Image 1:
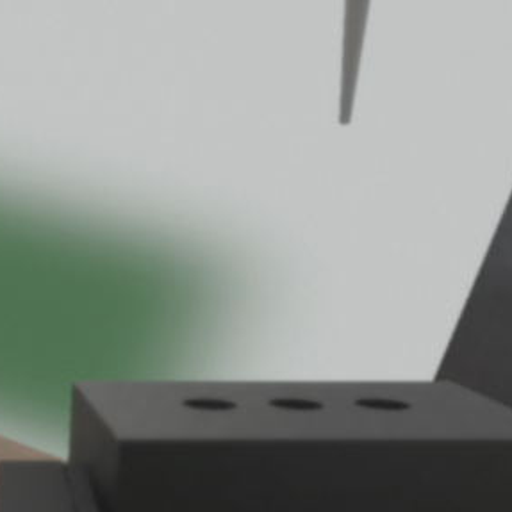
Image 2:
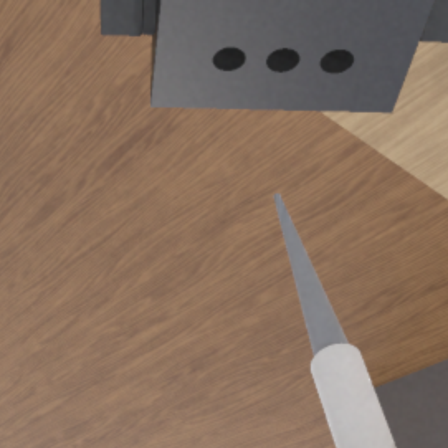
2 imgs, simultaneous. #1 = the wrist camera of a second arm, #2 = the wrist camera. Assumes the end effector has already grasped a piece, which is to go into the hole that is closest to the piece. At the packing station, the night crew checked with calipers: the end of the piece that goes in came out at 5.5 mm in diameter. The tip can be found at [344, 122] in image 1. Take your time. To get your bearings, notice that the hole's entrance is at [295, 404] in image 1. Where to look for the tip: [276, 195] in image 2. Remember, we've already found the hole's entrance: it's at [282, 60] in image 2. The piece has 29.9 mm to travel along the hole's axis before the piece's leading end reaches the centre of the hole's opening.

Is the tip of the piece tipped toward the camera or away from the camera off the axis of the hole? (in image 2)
away
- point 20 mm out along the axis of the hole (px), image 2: [285, 149]
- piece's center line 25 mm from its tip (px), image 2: [309, 287]
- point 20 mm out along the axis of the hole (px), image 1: [316, 220]
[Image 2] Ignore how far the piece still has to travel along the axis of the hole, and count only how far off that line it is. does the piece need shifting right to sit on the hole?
yes
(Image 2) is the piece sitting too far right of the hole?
no
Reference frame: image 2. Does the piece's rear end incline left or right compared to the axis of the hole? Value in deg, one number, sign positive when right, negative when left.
10.7
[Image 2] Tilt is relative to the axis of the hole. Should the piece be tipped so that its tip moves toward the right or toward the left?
Its tip should move toward the right.
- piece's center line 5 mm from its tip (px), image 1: [349, 74]
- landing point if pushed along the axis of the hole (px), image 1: [311, 404]
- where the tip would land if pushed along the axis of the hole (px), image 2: [273, 60]
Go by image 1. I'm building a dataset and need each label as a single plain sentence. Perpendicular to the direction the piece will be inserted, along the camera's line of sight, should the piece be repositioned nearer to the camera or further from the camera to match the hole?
It should be repositioned nearer to the camera.
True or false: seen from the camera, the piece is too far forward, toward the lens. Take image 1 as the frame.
False
